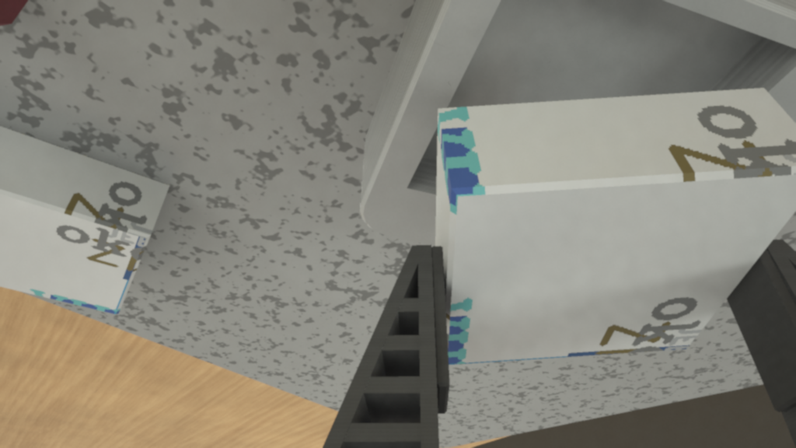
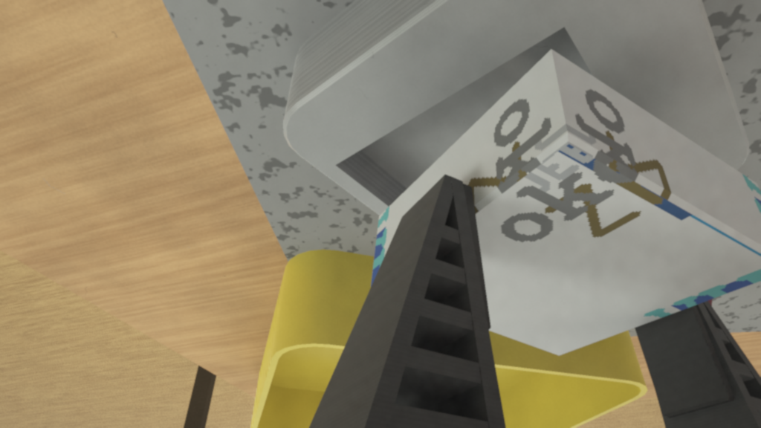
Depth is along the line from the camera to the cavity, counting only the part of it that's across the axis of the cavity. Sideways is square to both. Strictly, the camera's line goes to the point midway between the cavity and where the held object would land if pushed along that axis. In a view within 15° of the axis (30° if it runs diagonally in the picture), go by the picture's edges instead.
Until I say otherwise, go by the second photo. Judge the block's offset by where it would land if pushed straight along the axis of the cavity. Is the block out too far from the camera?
No

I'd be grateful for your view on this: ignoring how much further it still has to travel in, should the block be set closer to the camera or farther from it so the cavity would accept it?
farther

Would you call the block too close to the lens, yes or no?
Yes

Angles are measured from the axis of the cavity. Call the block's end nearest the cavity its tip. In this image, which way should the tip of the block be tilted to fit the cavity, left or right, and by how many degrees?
Left, 5 degrees

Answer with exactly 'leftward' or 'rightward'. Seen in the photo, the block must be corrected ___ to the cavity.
leftward

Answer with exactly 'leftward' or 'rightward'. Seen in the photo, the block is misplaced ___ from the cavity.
rightward

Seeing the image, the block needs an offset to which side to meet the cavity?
The left

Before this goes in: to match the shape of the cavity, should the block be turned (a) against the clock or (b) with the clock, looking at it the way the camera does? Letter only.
b
